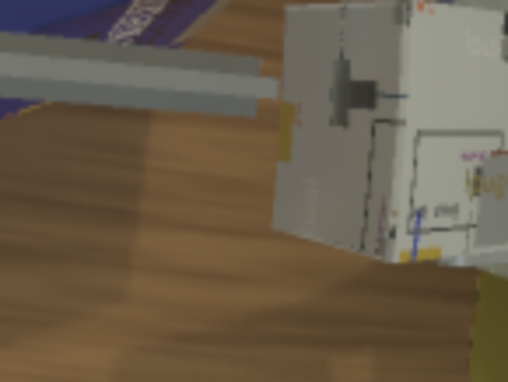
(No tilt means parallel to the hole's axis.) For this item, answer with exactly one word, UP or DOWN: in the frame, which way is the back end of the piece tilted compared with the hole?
UP
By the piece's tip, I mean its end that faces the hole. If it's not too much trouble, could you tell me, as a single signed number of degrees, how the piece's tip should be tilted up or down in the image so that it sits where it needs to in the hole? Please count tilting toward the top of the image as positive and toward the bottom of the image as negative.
+2°
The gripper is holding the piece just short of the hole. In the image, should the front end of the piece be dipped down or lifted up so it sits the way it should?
up
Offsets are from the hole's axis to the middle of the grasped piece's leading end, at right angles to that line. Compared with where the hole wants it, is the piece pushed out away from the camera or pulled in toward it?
Pushed out
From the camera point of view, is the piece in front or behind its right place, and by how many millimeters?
Behind, 6.9 mm
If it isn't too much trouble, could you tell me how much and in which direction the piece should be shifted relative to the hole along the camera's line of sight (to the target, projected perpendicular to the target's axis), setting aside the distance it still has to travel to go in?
6.9 mm toward the camera
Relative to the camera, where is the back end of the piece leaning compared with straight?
Away from the camera
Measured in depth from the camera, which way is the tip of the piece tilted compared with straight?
Toward the camera
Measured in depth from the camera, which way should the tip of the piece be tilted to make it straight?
Away from the camera
